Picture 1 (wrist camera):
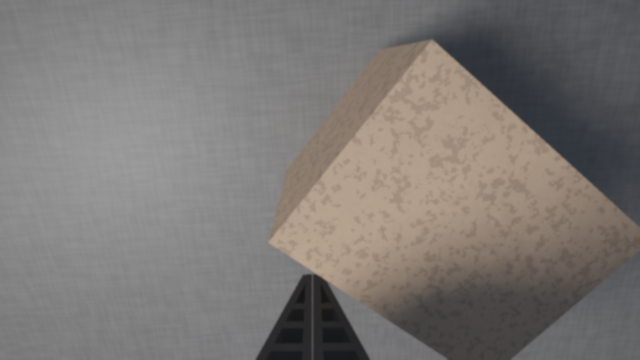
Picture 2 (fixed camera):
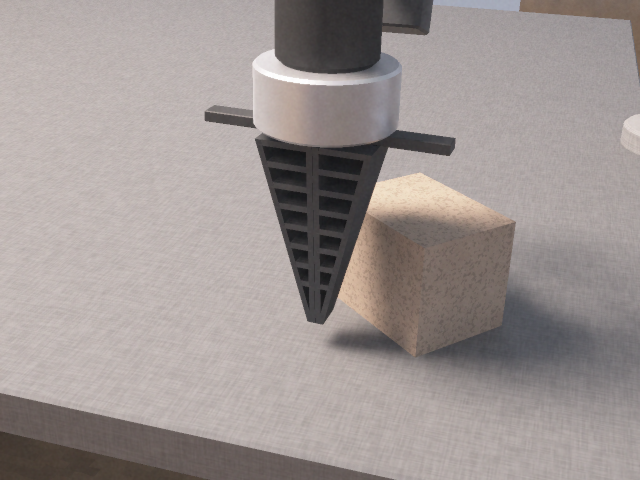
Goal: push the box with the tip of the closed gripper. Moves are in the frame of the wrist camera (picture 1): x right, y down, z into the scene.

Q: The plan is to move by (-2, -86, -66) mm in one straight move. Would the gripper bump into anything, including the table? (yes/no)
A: yes
